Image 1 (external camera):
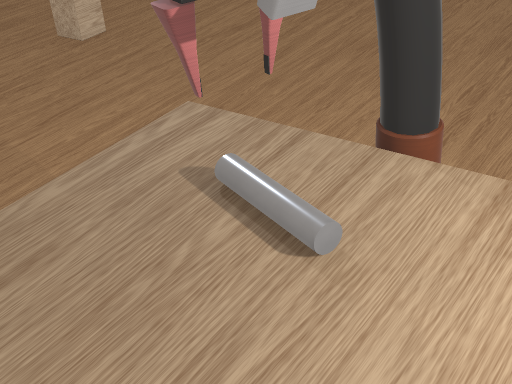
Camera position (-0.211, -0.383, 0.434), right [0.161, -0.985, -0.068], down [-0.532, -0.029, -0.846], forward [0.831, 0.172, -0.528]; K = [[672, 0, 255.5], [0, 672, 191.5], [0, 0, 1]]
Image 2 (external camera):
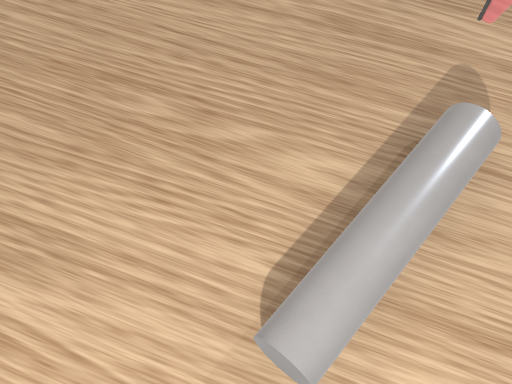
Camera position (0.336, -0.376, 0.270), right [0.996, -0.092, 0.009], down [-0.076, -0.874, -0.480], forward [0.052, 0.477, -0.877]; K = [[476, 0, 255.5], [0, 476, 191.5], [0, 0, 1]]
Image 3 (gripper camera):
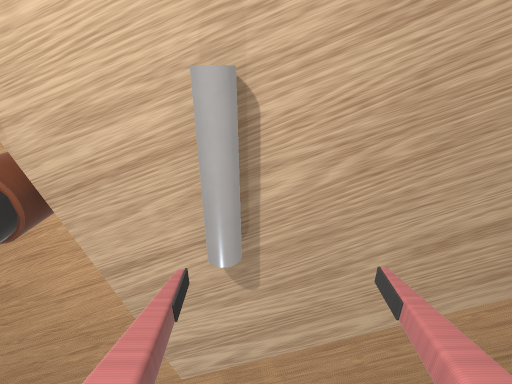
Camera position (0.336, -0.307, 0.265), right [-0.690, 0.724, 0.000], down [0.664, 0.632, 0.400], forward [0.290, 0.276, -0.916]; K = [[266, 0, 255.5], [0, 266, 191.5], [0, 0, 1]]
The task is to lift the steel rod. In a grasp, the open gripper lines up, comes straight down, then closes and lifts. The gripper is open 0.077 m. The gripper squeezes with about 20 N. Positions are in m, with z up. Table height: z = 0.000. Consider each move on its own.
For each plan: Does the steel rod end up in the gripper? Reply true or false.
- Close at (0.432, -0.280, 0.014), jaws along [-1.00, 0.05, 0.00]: false
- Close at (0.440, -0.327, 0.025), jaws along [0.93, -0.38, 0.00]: false
